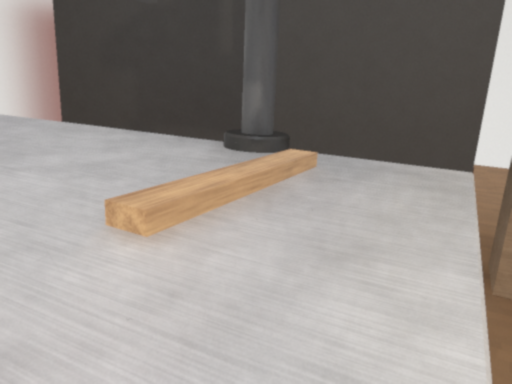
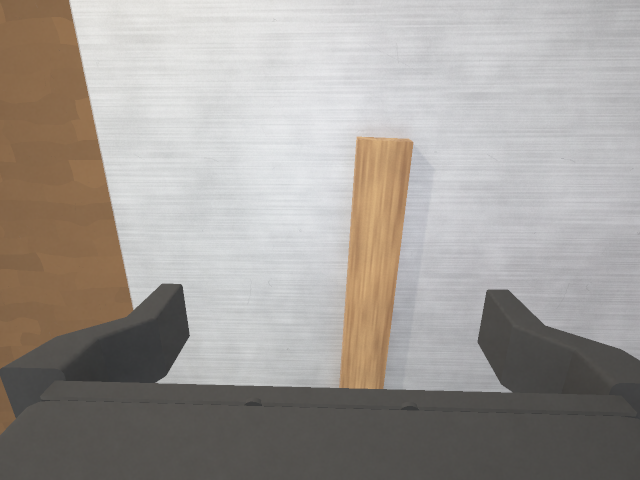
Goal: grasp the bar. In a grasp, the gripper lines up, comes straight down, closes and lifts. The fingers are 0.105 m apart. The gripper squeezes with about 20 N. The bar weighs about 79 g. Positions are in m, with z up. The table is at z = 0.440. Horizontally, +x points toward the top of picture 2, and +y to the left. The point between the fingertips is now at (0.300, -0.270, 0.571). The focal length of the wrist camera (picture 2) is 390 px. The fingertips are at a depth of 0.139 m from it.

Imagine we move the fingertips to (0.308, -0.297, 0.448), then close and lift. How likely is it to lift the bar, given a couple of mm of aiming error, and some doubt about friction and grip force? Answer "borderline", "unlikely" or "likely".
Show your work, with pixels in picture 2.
Open fingertips: (293, 199) and (458, 200)
Their height above the table: 0.008 m
Way in: clear.
The fingers overlap it by 0.008 m from their tips.
Width at the pads: 0.032 m
Once gripped, the pads press on it head-on.
Weight: about 79 g
Center of mass: (366, 322), 0.092 m horizontally from the middle of where it's gripped
The pads can hold that.
Answer: likely

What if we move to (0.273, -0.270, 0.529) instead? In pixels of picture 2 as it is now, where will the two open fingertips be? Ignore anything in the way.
(223, 313) and (442, 317)

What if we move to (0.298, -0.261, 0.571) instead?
(163, 316) and (455, 322)

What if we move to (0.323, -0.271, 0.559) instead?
(192, 240) and (482, 244)

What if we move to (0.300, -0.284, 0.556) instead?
(234, 291) and (505, 296)
